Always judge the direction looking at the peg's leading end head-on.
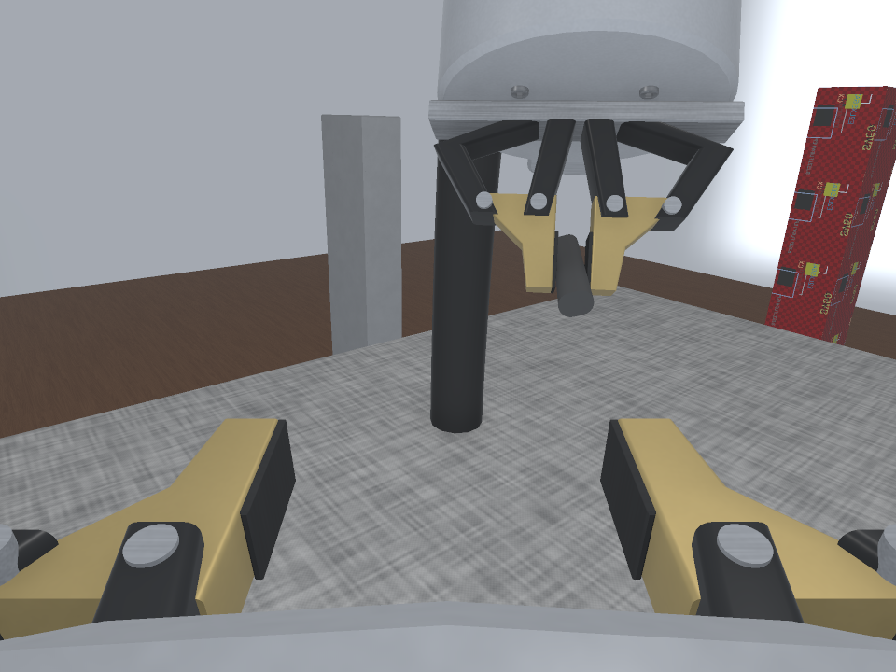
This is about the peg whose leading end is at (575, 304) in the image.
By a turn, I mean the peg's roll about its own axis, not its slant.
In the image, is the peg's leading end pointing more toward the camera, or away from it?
toward

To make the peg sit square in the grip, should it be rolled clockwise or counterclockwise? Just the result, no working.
clockwise
